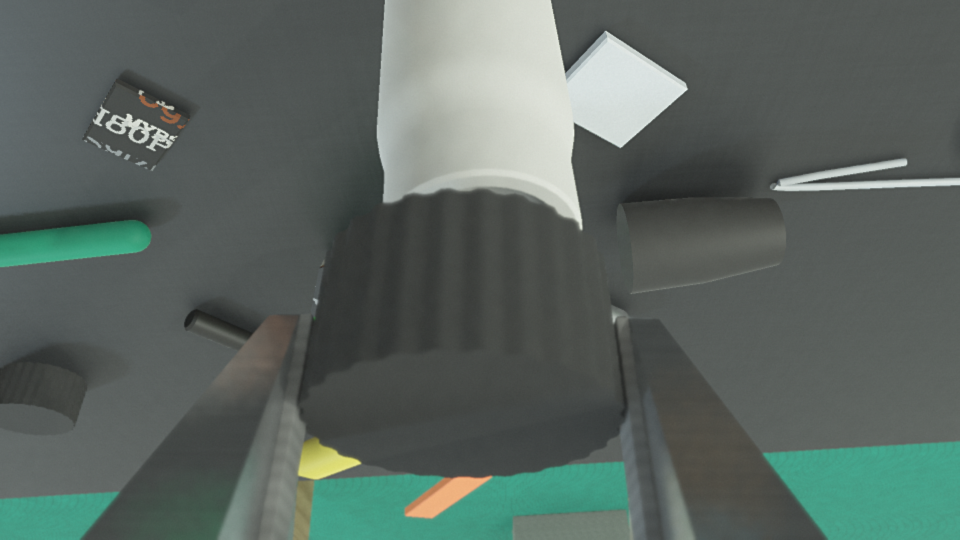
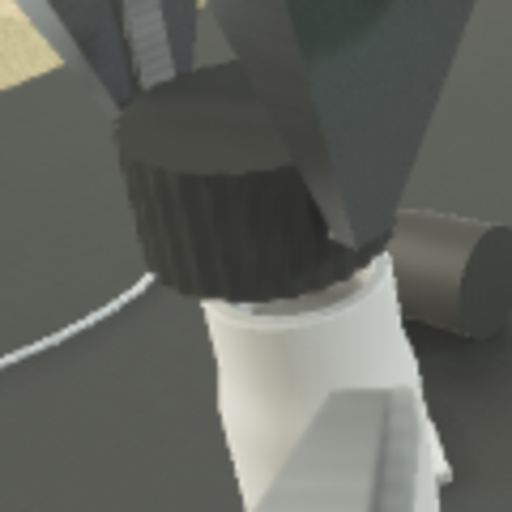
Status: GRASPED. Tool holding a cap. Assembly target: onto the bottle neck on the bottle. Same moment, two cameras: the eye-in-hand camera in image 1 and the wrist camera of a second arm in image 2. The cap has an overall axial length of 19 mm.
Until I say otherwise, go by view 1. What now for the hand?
Tilt the cap's back end 3° to the right, pivoting on its leading end. Move the cap 2.5 mm to the right and 4.9 mm further from the camera. Then push it straight on.
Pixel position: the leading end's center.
(465, 282)
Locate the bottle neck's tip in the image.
(482, 242)
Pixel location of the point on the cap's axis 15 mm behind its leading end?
(463, 393)
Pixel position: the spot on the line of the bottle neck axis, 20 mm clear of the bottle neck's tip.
(490, 372)
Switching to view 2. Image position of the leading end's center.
(271, 233)
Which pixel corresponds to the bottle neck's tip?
(296, 273)
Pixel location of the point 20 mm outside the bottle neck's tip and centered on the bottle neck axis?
(270, 150)
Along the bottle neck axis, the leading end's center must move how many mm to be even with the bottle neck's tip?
10.0 mm
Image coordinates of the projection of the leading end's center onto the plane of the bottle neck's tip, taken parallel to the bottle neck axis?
(284, 293)
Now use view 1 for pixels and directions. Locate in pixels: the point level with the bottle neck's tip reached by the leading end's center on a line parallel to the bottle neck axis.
(462, 221)
